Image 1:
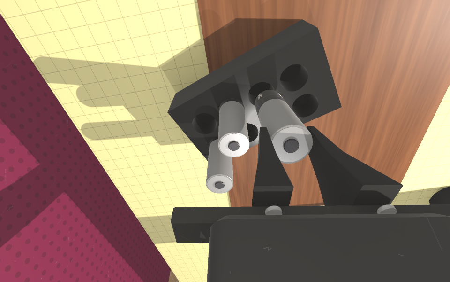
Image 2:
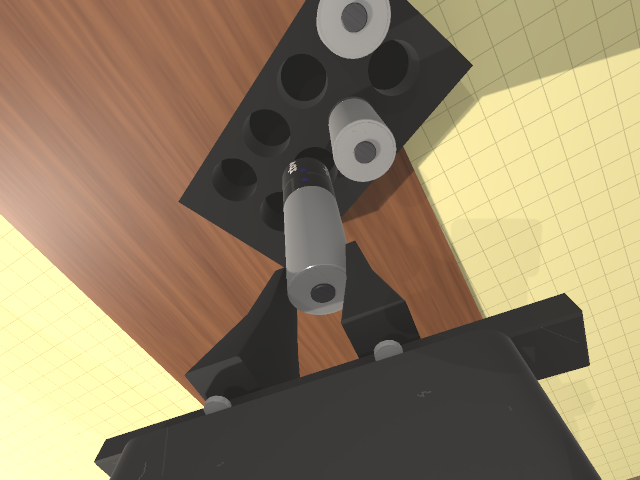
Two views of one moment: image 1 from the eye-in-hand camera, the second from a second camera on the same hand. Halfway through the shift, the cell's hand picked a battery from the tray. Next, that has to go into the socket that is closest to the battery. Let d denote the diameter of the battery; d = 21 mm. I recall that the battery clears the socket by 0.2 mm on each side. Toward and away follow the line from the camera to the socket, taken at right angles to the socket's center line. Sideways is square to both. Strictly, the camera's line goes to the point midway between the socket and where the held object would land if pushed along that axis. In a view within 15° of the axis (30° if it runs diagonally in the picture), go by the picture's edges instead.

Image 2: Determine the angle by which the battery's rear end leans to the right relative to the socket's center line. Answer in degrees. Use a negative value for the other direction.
+5
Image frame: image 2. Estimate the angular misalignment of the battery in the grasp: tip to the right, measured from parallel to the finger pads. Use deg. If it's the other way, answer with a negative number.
-1
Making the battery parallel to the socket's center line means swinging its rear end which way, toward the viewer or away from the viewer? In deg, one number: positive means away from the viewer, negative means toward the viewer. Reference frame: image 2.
-9
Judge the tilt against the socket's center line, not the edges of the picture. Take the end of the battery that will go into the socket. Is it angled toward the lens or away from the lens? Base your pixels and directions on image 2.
Toward the lens
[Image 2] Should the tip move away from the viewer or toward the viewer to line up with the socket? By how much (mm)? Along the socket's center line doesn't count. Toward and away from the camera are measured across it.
0 mm
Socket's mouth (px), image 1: (261, 94)
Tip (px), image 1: (268, 103)
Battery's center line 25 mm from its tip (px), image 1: (274, 114)
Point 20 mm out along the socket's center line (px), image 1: (265, 106)
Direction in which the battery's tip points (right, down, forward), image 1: [0.02, -0.44, 0.90]
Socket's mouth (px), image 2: (315, 169)
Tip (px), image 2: (306, 179)
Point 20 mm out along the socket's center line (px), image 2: (315, 184)
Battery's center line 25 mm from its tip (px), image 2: (310, 209)
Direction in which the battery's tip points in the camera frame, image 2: [-0.10, -0.60, 0.79]
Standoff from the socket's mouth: 13 mm
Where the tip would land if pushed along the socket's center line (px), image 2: (306, 170)
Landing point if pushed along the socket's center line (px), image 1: (266, 96)
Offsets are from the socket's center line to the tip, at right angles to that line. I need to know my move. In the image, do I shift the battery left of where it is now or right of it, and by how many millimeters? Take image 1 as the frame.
Left of it, 3 mm
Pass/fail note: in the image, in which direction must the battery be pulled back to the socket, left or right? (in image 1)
Left
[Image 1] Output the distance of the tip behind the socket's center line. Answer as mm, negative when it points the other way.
+3
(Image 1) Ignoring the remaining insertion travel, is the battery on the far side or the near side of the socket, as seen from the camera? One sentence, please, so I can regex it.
It is on the far side.
